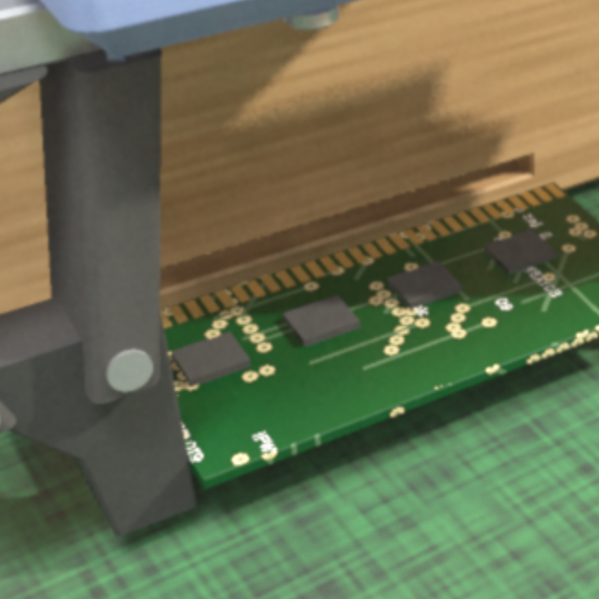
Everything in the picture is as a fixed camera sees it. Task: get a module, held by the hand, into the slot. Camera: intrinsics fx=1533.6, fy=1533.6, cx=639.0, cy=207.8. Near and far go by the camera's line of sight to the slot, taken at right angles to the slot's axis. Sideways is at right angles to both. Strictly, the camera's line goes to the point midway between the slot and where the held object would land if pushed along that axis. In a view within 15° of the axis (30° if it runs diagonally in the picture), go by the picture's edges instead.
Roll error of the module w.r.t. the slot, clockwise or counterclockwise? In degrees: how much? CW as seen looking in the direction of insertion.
0°
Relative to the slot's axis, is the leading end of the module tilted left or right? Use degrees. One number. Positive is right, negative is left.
0
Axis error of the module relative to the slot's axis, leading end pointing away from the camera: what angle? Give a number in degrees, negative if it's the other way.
0
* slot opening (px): (322, 230)
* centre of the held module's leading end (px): (347, 252)
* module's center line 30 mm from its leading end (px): (458, 378)
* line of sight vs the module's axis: 41°
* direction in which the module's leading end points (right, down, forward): [-0.56, -0.47, 0.68]
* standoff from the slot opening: 6.4 mm
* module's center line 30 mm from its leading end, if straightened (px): (457, 378)
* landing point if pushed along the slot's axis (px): (327, 229)
